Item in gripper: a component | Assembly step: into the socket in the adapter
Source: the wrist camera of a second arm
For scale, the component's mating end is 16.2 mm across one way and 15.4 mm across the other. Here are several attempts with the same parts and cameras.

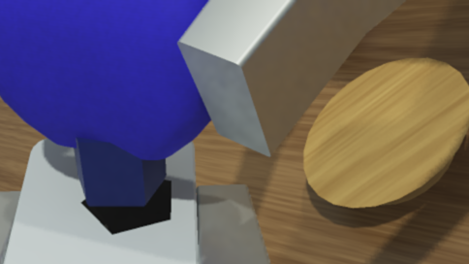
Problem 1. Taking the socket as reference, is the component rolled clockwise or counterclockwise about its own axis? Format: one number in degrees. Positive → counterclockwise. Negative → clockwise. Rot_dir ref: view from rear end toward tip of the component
-20
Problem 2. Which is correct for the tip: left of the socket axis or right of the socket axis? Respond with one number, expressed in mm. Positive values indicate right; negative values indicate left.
-1
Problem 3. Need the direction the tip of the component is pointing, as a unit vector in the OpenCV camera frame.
[-0.02, 0.78, 0.62]

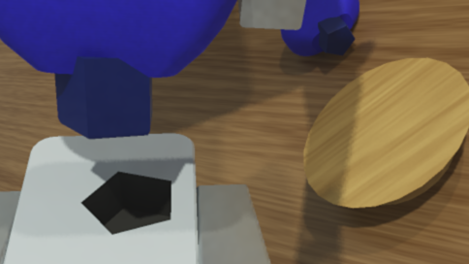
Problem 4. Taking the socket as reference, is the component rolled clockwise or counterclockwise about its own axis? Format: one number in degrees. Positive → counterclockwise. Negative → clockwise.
0
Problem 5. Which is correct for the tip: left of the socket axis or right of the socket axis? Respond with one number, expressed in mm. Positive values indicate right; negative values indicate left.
-2
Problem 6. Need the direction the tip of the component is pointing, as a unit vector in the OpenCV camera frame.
[-0.06, 0.87, 0.49]

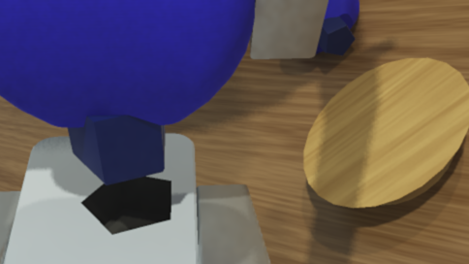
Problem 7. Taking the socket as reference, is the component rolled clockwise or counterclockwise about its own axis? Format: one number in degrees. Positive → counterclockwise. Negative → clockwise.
0
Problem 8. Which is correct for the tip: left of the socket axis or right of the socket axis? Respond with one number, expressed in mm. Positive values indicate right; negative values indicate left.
0
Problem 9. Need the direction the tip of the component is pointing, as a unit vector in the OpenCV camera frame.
[-0.01, 0.68, 0.73]

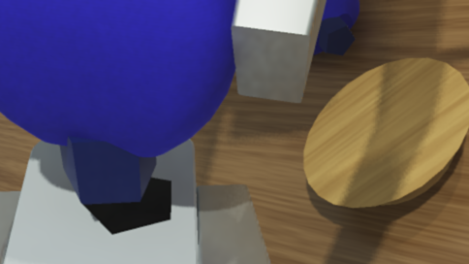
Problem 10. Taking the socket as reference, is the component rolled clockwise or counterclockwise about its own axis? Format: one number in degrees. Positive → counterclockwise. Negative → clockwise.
-13
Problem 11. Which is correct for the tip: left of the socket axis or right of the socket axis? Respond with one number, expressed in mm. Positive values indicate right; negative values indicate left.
-3
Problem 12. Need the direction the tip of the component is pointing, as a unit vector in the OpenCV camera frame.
[-0.06, 0.71, 0.70]

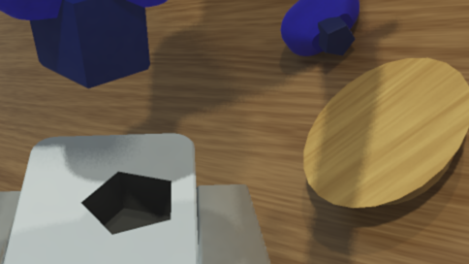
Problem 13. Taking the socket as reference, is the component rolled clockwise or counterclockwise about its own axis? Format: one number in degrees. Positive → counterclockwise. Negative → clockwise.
13
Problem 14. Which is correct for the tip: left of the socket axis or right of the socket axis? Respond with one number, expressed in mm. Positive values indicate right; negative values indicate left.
-2
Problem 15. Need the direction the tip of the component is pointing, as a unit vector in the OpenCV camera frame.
[-0.02, 0.68, 0.73]

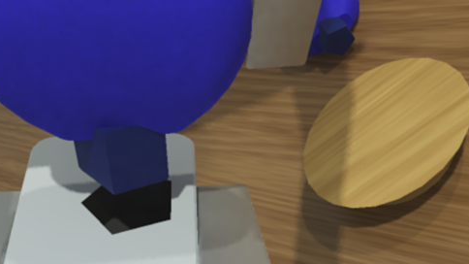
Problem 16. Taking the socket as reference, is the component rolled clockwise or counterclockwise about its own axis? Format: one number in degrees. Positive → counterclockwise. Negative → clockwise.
5
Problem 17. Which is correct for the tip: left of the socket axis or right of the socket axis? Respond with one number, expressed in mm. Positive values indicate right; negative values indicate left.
0
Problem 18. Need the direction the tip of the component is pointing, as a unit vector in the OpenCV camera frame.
[-0.01, 0.72, 0.70]

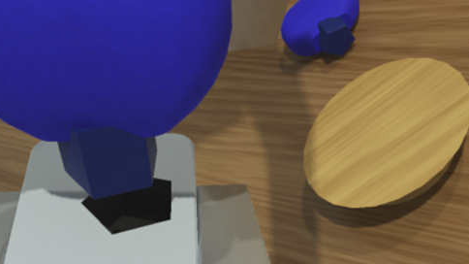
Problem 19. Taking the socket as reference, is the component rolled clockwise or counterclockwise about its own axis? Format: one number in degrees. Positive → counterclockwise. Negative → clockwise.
-3
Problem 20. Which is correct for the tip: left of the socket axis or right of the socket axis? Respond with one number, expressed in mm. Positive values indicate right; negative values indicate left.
-2
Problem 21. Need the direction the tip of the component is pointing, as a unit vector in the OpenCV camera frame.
[0.04, 0.74, 0.67]

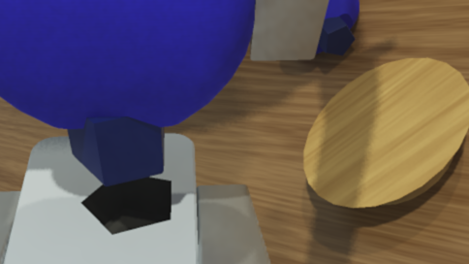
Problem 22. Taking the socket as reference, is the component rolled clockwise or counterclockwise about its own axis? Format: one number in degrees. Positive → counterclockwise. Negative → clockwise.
0
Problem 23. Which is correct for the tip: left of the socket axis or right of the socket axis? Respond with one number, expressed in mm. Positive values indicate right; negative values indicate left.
0
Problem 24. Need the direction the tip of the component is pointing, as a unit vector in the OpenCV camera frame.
[-0.02, 0.68, 0.73]
